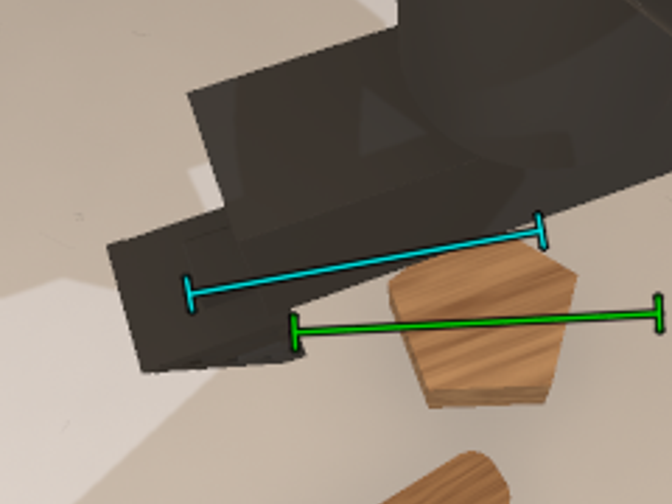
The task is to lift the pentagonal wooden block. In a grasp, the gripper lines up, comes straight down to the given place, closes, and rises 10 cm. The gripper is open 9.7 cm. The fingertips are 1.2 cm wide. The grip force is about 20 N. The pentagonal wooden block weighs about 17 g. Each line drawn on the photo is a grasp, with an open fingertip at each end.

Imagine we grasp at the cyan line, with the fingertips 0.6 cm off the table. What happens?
A finger catches its edge, and pushes it aside.
